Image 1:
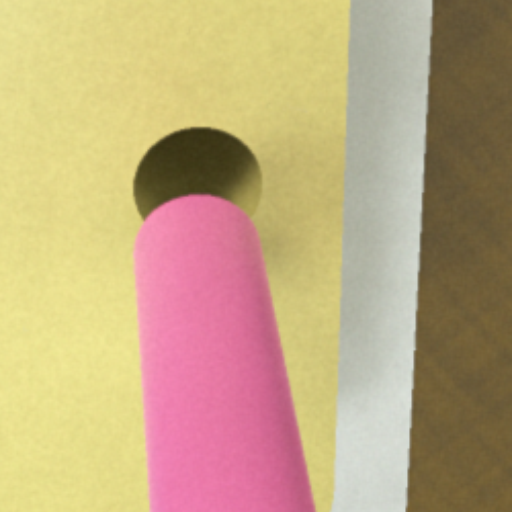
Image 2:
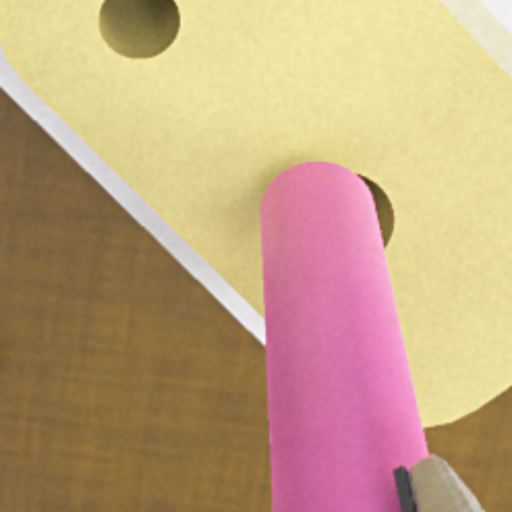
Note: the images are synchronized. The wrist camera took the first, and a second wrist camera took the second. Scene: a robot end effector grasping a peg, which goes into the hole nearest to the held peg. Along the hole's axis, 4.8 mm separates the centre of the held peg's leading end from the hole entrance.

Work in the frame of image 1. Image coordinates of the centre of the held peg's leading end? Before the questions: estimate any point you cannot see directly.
(196, 247)
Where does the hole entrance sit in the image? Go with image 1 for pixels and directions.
(197, 187)
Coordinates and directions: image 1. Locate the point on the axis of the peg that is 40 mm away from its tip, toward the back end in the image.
(225, 469)
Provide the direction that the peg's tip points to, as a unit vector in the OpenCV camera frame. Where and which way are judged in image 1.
[0.11, -0.48, 0.87]
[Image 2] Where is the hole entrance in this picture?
(336, 222)
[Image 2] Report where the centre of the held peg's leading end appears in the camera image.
(316, 210)
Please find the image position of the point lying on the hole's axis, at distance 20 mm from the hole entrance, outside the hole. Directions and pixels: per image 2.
(353, 306)
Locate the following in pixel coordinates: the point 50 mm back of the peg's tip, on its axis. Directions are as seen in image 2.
(346, 441)
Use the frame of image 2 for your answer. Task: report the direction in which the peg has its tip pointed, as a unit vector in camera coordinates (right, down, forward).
[0.14, -0.35, 0.93]
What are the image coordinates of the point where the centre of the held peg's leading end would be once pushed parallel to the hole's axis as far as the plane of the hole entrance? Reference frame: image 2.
(313, 192)
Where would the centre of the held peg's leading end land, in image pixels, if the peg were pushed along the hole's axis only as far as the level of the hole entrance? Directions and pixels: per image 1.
(192, 229)
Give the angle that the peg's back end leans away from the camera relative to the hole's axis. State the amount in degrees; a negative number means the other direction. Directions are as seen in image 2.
-3
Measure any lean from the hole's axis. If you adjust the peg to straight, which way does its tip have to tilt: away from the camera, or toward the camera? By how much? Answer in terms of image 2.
Toward the camera, 3 degrees
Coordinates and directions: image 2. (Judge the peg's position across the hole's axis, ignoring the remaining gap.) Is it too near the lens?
Yes
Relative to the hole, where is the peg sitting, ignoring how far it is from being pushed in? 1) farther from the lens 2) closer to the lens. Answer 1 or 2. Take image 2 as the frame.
2
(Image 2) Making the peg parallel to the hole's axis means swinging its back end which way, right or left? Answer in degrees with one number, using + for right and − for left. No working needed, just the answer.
1
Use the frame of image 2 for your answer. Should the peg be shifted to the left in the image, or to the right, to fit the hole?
It should be shifted to the right.
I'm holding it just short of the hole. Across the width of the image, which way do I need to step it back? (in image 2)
To the right.
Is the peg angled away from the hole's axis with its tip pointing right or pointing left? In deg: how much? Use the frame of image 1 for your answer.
right, 1 degree
